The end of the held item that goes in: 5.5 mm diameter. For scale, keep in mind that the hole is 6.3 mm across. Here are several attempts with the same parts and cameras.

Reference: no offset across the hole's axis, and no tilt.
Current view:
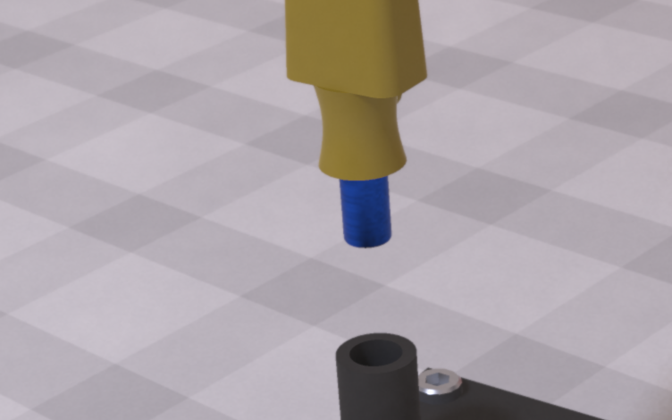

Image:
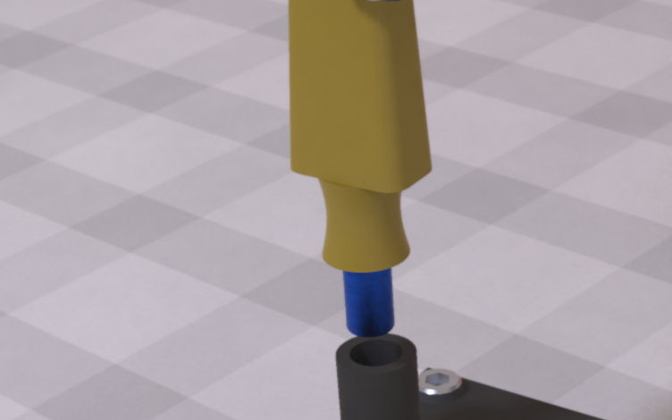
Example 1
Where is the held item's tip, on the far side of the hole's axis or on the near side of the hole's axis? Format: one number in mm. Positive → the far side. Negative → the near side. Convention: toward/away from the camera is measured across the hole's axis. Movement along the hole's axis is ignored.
-4.4
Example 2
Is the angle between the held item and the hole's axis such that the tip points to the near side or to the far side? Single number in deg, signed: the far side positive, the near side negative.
0
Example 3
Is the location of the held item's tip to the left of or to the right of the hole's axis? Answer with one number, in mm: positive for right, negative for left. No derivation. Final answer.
-0.4
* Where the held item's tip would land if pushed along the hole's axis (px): (373, 371)

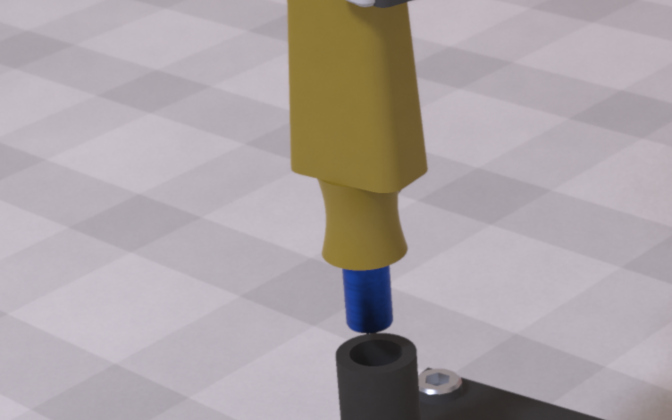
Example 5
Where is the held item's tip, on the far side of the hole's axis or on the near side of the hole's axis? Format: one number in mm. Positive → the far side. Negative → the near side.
1.1
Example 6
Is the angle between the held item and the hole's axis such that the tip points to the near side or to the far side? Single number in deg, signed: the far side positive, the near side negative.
0
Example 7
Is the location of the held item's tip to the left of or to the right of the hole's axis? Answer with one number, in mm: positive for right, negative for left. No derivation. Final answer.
-0.5
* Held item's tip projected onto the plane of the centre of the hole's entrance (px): (371, 348)

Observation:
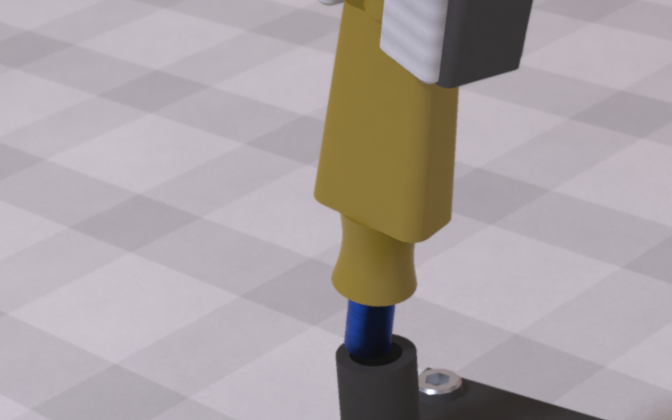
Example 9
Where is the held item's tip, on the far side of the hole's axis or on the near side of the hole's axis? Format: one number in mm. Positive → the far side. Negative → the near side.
0.7
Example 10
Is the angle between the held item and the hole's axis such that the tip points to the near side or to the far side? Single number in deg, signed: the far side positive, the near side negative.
9
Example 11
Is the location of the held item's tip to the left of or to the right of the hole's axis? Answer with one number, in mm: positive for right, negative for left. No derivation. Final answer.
-1.0
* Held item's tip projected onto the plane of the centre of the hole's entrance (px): (367, 350)

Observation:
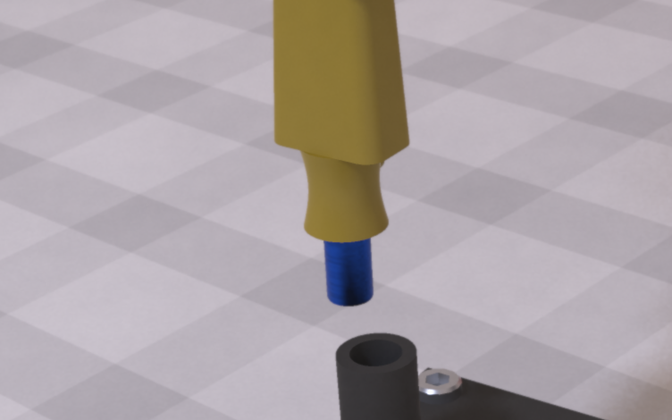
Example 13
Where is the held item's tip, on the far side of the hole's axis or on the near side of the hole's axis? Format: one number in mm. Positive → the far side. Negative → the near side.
4.2
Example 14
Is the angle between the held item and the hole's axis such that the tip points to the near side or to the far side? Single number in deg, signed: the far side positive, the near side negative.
-1
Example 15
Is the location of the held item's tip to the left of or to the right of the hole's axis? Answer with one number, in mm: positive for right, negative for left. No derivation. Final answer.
-2.5
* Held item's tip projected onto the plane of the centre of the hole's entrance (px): (353, 336)
